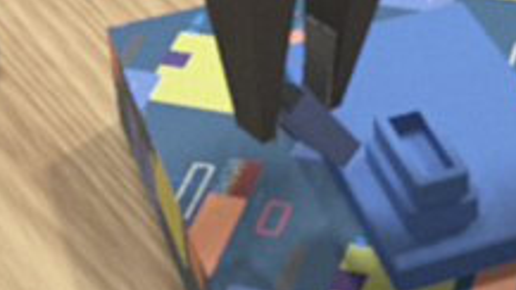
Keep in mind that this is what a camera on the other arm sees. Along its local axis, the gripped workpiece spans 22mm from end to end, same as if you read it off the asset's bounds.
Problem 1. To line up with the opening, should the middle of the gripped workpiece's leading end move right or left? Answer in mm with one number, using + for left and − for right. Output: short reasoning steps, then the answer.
Lower end at (326, 141), opening at (420, 142)
Gap along the axis ≈ 3.7 mm
Pushed straight in, it lands at (326, 155)
Its miss has a component of 94.2 px left
Scale that way ≈ 4.88 px/mm
Offset = 94.2 / 4.88 = 19.3 mm
So: -19.3
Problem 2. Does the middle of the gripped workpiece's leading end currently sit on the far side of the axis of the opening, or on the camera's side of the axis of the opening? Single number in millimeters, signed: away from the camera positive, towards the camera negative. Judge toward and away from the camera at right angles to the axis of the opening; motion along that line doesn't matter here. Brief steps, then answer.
Lower end at (326, 141), opening at (420, 142)
Gap along the axis ≈ 3.7 mm
Pushed straight in, it lands at (326, 155)
Its miss has a component of 11.6 px towards the camera
Scale that way ≈ 3.21 px/mm
Offset = 11.6 / 3.21 = 3.6 mm
So: -3.6
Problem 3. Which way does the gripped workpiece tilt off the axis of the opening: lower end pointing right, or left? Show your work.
Lower end at (326, 141)
10 mm back along its center line: (300, 116)
If it were straight, that would be at (324, 102)
The difference has a component of 23.9 px left
At about 5.02 px/mm, that's 23.9 / 5.02 = 4.8 mm
Its top leans asin(4.8 / 10) = 29° that way, so its lower end points right
So: right
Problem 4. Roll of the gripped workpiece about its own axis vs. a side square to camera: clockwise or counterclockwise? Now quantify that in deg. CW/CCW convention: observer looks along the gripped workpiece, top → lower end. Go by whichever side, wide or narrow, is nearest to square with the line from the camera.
10 deg counterclockwise
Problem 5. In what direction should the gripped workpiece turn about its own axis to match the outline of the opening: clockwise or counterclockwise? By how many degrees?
22 deg clockwise
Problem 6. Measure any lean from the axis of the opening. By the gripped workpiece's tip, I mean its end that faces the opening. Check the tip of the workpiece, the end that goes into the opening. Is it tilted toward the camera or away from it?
Away from it
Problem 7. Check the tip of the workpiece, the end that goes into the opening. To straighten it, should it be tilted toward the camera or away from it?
Toward the camera
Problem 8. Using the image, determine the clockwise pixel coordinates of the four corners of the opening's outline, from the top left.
(386, 118), (418, 109), (456, 166), (422, 176)
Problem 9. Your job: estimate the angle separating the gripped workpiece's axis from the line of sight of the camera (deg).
45
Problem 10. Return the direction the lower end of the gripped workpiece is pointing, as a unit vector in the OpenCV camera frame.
[0.51, 0.58, 0.64]
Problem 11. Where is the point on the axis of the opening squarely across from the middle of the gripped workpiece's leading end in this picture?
(420, 128)
